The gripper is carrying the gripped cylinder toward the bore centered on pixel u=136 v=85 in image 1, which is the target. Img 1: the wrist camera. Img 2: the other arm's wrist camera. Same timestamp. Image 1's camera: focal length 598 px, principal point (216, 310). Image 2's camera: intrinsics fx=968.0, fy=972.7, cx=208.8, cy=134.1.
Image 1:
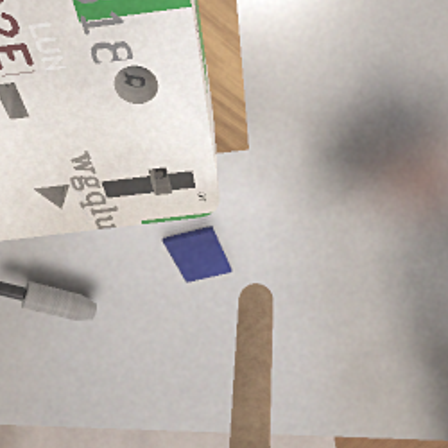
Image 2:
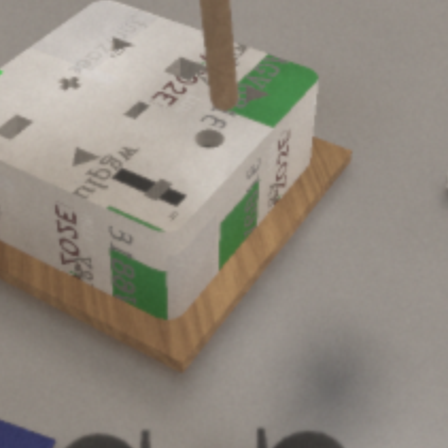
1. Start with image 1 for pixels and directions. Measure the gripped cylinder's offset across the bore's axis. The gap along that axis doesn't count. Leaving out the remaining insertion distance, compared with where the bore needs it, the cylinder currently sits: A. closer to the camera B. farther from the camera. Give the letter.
B

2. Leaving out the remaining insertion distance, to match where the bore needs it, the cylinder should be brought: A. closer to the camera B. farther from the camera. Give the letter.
A

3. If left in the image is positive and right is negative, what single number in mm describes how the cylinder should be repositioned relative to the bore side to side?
+23 mm

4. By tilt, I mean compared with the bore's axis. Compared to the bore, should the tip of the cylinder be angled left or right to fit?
Left.

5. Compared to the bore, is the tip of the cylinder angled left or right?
Right.
